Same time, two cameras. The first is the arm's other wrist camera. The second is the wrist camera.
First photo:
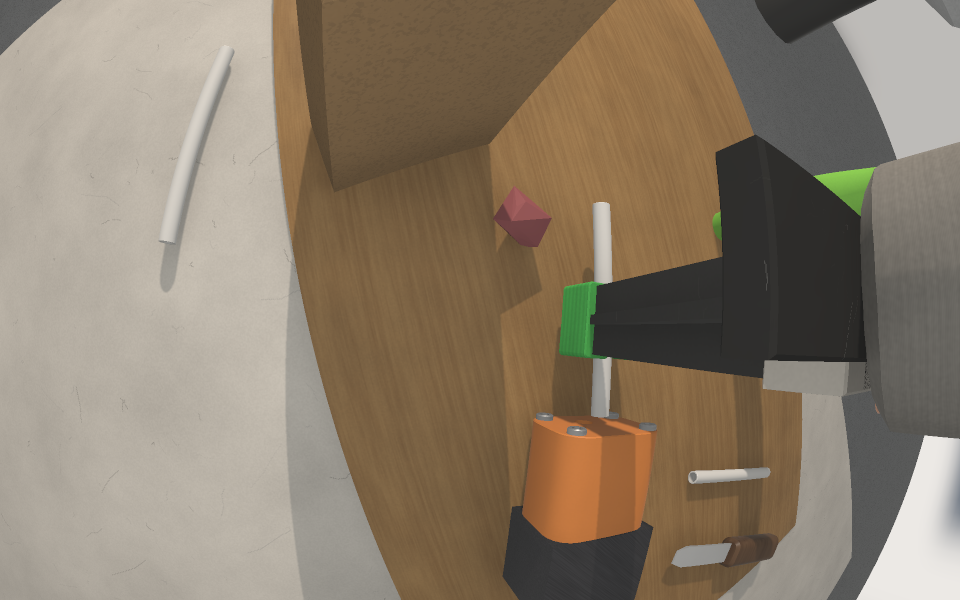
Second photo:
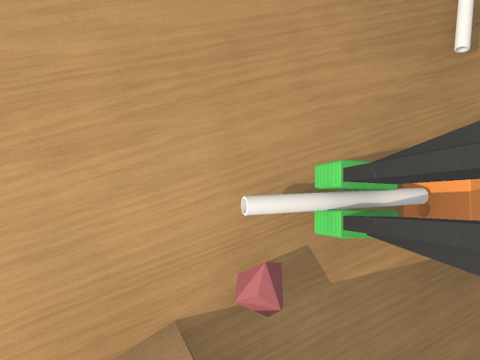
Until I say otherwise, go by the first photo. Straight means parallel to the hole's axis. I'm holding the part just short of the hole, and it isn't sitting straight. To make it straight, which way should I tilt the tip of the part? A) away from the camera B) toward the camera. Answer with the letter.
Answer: B

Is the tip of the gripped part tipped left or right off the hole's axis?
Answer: right

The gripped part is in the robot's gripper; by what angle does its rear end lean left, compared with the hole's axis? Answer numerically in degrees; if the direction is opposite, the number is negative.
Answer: 3
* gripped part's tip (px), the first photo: (599, 415)
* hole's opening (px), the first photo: (583, 422)
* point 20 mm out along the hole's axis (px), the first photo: (589, 369)
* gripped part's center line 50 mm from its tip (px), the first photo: (603, 282)
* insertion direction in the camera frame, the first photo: [-0.09, 0.99, -0.09]
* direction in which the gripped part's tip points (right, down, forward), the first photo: [-0.02, 1.00, -0.07]
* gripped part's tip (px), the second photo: (421, 195)
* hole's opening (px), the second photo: (423, 208)
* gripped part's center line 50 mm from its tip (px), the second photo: (318, 201)
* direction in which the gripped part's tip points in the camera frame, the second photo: [0.95, -0.03, 0.32]
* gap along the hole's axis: 3 mm
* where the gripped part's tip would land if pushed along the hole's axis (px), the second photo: (427, 196)
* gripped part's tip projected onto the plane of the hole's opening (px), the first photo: (598, 422)
